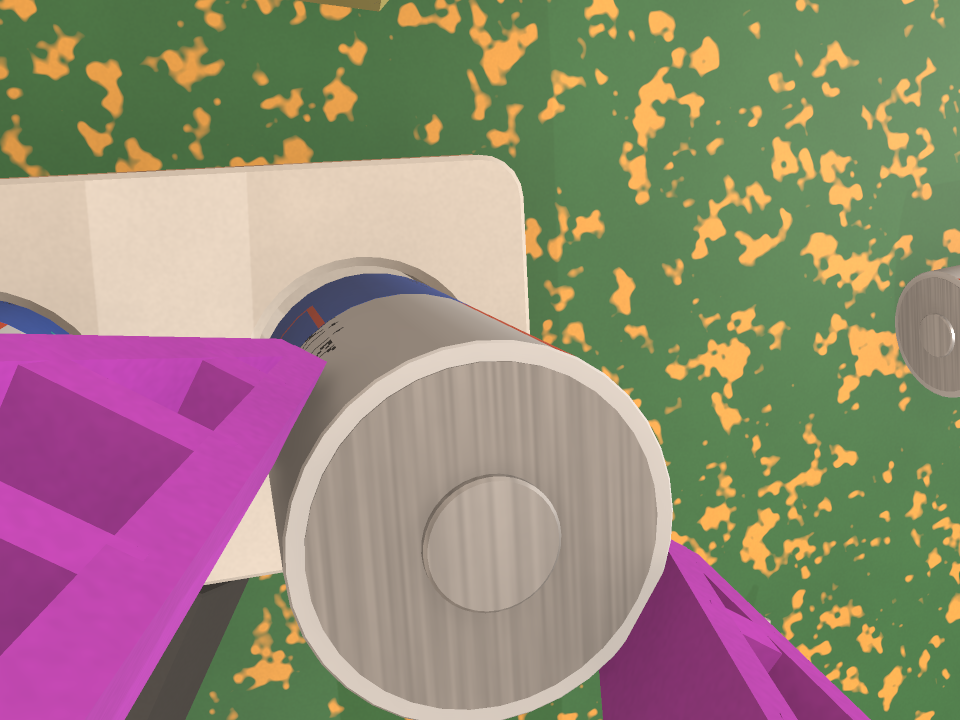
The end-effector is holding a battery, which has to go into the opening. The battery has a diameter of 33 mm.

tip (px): (374, 386)
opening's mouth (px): (367, 378)
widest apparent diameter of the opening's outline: 224 px
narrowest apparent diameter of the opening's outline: 215 px
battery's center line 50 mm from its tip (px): (457, 497)
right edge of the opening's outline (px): (474, 372)
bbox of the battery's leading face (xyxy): [257, 273, 484, 495]
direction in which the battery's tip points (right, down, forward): [-0.27, -0.18, 0.95]
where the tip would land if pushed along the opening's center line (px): (368, 378)
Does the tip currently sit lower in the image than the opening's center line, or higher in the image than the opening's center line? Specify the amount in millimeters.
lower, 0.1 mm
